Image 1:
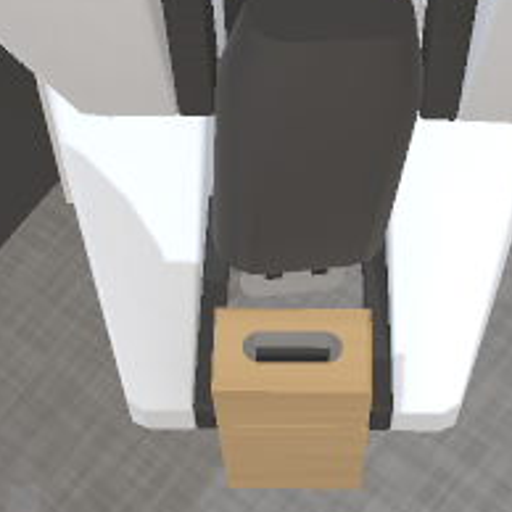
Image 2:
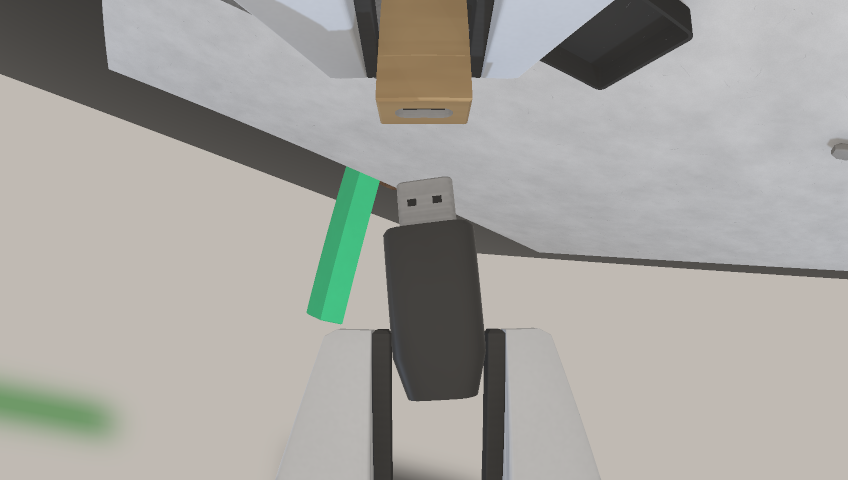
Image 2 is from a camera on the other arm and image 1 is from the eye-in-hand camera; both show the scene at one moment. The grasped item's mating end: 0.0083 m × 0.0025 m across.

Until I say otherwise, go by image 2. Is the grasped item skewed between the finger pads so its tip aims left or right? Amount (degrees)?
Left, 5 degrees
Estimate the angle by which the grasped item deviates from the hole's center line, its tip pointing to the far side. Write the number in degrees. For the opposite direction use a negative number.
0
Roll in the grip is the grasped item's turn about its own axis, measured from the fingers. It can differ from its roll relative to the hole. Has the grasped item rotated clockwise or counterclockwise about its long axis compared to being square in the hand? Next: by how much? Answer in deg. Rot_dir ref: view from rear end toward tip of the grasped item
Counterclockwise, 11 degrees
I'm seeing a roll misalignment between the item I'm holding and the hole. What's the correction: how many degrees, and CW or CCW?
10° CW
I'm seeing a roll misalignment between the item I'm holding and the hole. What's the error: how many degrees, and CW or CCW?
10° CCW
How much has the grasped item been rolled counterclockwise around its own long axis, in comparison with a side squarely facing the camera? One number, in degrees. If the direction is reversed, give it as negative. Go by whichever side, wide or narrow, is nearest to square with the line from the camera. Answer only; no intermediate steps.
9
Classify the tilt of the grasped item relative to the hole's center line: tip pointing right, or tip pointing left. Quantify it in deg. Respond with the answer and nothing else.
Left, 5 degrees
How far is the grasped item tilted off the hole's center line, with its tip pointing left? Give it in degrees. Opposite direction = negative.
5
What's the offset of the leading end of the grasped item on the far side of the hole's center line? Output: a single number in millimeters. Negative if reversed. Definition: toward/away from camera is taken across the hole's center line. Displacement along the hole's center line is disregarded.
0
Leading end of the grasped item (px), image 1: (291, 281)
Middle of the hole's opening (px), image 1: (292, 346)
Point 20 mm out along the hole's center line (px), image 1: (289, 220)
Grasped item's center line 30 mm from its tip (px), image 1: (329, 19)
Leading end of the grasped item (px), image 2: (424, 181)
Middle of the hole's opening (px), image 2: (423, 113)
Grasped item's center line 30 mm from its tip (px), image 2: (442, 389)
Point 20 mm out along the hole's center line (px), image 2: (423, 239)
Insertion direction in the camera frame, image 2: [0.00, -0.98, 0.18]
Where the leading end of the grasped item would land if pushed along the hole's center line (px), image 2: (424, 113)
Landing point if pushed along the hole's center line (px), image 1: (292, 347)
